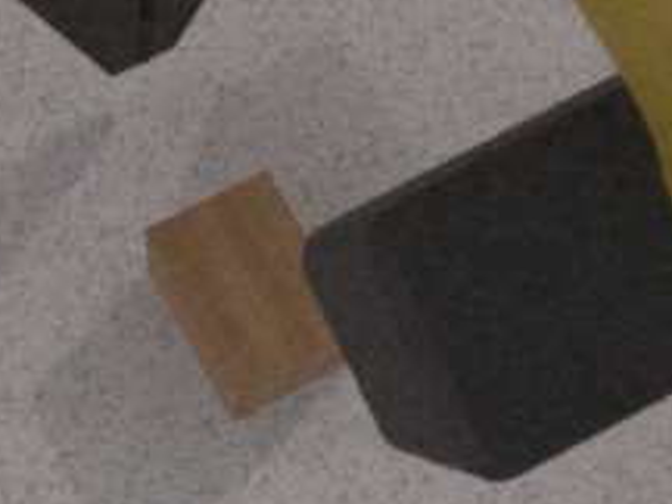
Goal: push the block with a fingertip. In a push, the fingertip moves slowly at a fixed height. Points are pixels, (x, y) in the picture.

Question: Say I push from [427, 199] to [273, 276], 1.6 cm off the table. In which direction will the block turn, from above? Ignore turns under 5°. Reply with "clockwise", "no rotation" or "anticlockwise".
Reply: no rotation
